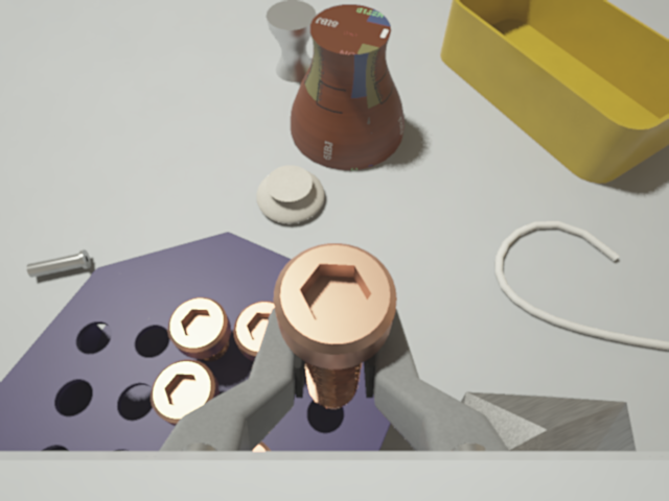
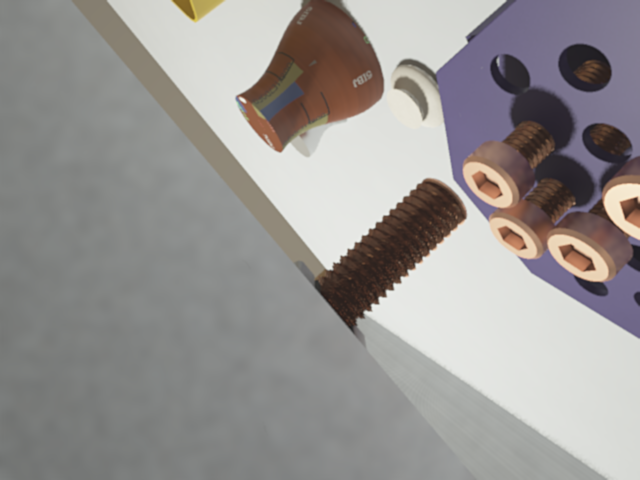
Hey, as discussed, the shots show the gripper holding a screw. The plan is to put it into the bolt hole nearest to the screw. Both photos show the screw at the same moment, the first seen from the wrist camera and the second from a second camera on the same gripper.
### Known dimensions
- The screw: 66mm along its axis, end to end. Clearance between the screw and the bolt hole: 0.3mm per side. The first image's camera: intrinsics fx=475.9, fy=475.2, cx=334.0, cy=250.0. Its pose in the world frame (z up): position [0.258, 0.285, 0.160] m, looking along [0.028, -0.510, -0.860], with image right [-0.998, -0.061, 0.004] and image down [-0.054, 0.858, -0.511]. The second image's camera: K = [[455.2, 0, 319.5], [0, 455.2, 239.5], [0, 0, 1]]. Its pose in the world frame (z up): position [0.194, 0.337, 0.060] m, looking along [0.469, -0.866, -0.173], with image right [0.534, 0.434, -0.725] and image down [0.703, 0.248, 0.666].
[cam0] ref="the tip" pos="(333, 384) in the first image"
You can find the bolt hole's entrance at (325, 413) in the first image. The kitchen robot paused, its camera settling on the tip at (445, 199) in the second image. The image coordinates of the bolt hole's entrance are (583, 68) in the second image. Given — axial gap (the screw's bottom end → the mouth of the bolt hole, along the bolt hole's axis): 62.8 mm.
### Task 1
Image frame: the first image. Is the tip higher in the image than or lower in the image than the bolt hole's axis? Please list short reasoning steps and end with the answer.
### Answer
Tip at (333, 384), bolt hole at (325, 413)
Gap along the axis ≈ 62.8 mm
Pushed straight in, it lands at (333, 423)
Its miss has a component of 9.8 px toward the bottom of the picture
Scale that way ≈ 2.4 px/mm
Offset = 9.8 / 2.4 = 4.1 mm
So: lower
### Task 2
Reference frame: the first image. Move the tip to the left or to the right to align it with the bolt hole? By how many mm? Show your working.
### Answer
Tip at (333, 384), bolt hole at (325, 413)
Gap along the axis ≈ 62.8 mm
Pushed straight in, it lands at (333, 423)
Its miss has a component of 7.6 px to the right
Scale that way ≈ 2.31 px/mm
Offset = 7.6 / 2.31 = 3.3 mm
So: 3.3 mm left
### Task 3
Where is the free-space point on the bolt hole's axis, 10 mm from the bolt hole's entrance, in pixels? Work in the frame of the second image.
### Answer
(562, 89)
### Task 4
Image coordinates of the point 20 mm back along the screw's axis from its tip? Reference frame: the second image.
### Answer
(391, 249)
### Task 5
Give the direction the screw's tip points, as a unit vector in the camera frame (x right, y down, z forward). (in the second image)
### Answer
[0.73, -0.66, 0.17]
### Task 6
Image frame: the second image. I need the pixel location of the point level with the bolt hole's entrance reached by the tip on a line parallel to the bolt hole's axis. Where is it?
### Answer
(593, 56)
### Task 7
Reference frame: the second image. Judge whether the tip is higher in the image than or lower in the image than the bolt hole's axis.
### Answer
higher
